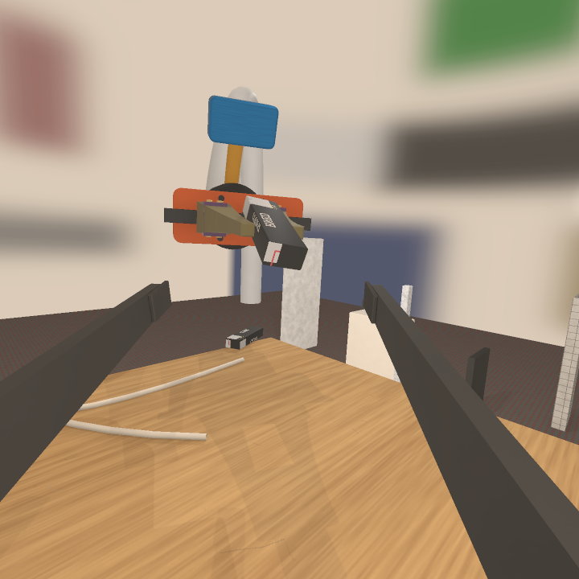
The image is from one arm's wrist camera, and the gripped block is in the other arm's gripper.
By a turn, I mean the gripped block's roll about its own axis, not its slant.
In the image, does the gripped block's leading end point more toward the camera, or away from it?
Toward
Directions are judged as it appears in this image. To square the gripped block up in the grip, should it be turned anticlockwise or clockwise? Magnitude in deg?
8° anticlockwise
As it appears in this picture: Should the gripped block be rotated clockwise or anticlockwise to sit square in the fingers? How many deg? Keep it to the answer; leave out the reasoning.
8° anticlockwise
